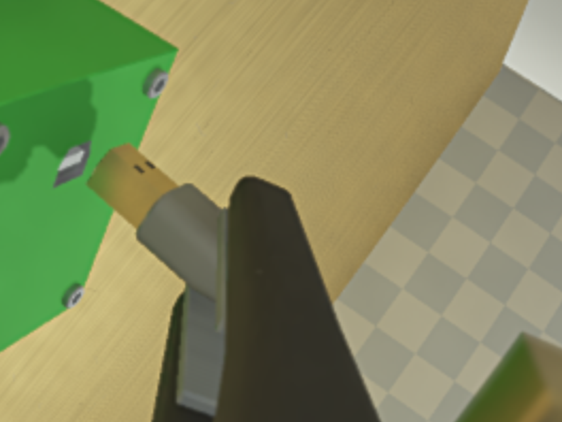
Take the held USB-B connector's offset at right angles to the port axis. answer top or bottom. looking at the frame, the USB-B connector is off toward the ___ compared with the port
top
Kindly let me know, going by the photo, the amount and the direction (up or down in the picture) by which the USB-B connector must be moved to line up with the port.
Down, 3.4 mm
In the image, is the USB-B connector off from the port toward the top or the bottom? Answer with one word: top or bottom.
top
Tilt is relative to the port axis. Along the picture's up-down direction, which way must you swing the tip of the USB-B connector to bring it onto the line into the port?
Downward
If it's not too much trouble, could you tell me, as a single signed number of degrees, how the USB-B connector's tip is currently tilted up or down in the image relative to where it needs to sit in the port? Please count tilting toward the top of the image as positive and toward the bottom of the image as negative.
+6°
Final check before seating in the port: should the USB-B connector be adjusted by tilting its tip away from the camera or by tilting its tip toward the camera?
It should be adjusted by tilting its tip 5° away from the camera.
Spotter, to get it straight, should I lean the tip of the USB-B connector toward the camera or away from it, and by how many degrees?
Away from the camera, 5°
